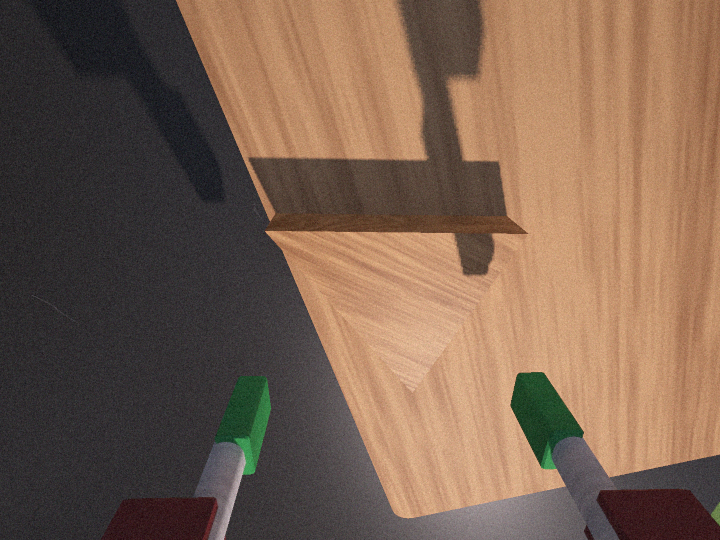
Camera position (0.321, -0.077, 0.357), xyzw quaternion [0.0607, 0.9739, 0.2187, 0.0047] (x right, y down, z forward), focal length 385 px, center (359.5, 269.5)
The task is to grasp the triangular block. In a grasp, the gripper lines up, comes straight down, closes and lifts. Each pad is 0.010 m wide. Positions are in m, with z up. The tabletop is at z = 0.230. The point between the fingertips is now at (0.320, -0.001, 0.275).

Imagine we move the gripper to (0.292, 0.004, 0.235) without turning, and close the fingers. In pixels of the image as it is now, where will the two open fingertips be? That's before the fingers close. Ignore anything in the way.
(366, 316) and (545, 314)

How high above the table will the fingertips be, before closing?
0.005 m

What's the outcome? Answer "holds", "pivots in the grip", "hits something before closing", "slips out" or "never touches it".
hits something before closing

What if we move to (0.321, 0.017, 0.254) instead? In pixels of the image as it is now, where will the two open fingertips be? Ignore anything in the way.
(288, 389) and (483, 387)

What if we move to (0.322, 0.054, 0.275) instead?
(299, 518) and (498, 514)

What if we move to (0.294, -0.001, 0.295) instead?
(363, 444) and (658, 439)

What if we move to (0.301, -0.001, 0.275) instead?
(336, 385) and (580, 382)

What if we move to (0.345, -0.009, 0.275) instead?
(170, 380) and (420, 376)

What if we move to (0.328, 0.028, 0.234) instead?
(286, 377) and (451, 375)
